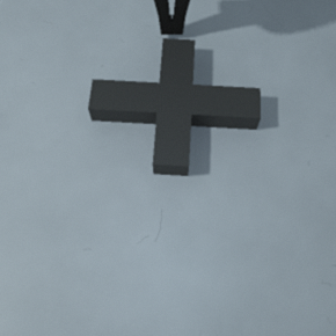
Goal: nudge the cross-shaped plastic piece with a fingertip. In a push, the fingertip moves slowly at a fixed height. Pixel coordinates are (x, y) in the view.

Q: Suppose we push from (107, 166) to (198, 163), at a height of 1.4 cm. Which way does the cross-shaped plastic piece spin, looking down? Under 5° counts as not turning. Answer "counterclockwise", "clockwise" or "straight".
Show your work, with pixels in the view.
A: In the view, it goes mostly right.
The center of mass is at (175, 104).
The push's line passes below the center of mass.
Pushing right, below the center of mass, turns it counterclockwise.
Answer: counterclockwise
